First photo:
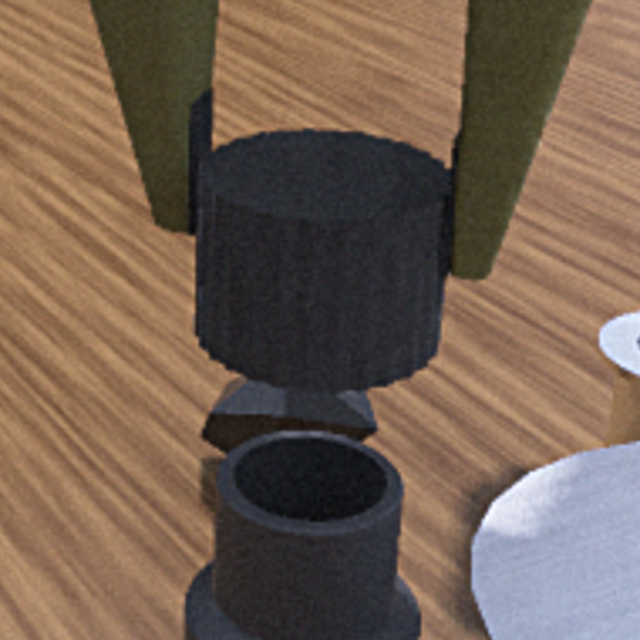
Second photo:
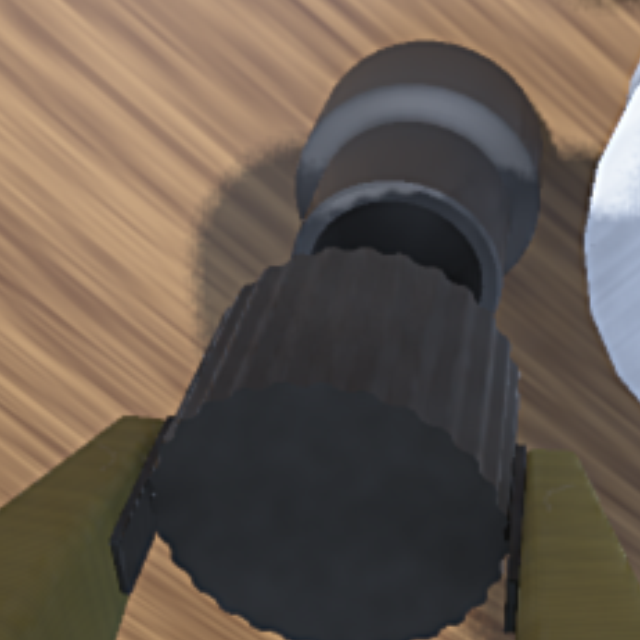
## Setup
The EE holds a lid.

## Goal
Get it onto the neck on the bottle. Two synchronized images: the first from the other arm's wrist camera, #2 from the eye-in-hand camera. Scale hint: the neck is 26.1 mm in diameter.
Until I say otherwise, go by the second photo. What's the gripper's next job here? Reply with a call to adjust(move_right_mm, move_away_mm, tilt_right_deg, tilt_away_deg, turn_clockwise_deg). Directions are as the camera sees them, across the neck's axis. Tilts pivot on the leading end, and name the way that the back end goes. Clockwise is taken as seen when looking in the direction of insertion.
adjust(0.4, 0.3, 0, 0, 0)
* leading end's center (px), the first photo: (316, 332)
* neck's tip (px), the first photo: (309, 477)
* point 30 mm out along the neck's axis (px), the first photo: (321, 282)
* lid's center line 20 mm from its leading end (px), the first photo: (324, 193)
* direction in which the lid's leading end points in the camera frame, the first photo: [-0.02, 0.92, 0.39]
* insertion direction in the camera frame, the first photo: [-0.02, 0.92, 0.39]
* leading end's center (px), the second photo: (363, 383)
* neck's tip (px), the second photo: (394, 279)
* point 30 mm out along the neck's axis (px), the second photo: (356, 429)
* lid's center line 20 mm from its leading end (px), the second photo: (331, 507)
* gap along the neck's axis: 22 mm
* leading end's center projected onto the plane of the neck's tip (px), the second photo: (391, 277)
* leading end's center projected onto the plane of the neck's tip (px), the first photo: (308, 475)
